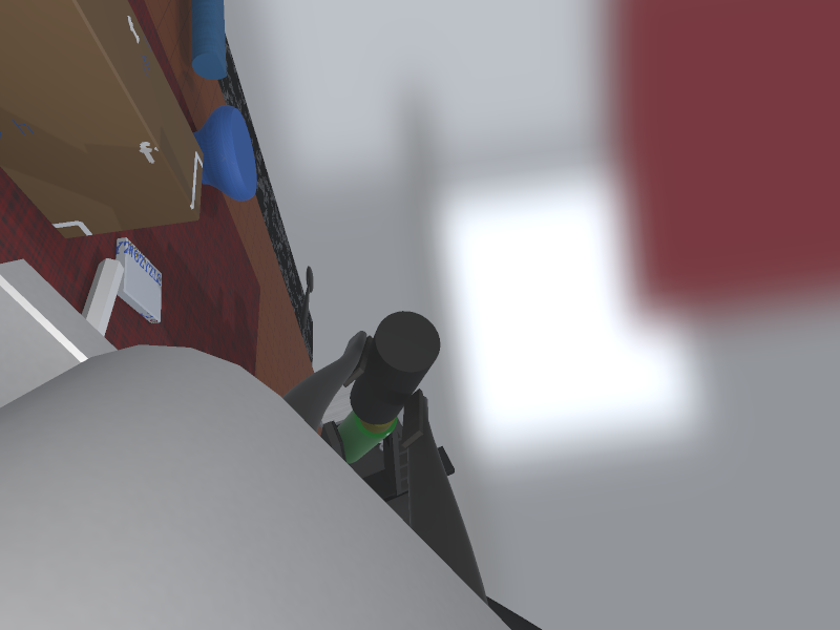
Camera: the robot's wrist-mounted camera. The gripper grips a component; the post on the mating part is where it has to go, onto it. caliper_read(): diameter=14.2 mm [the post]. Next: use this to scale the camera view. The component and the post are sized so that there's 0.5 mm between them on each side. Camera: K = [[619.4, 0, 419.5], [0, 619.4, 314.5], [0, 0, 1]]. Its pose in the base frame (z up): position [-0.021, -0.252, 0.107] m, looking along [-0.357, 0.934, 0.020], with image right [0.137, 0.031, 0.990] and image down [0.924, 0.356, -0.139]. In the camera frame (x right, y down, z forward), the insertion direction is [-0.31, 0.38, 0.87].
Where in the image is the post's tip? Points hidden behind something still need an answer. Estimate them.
[384, 407]
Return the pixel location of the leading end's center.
[376, 399]
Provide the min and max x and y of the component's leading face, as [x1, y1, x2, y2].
[349, 374, 402, 425]
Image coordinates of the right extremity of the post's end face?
[389, 408]
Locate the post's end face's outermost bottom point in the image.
[384, 413]
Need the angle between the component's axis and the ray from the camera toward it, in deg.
22
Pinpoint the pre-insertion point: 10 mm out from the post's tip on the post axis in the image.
[391, 401]
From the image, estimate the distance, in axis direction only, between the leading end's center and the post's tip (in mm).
31.3
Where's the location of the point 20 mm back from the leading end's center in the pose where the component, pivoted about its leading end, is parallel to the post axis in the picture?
[392, 382]
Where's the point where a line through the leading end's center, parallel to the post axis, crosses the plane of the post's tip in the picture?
[356, 420]
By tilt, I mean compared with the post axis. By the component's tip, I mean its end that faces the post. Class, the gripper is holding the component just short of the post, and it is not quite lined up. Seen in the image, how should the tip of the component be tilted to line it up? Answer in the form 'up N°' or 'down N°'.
up 3°
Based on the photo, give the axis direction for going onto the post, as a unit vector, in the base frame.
[0.00, 0.94, -0.34]
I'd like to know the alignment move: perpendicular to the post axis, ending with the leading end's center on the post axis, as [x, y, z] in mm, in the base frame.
[-4.3, 4.0, 11.1]
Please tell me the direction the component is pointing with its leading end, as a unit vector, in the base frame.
[0.07, 0.96, -0.28]
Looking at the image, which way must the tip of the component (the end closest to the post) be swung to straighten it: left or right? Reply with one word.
left
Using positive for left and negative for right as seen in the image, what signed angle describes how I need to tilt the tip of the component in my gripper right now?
4°
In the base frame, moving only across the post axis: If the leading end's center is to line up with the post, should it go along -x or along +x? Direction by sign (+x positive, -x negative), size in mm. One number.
-4.3
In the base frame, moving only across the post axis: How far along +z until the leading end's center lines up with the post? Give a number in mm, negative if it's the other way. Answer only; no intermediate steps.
11.1
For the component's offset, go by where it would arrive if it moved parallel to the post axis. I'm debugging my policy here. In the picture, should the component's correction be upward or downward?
Upward
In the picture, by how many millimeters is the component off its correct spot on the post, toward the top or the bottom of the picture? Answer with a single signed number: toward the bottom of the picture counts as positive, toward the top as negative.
+5.9 mm
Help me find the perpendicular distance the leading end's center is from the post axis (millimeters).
12.6
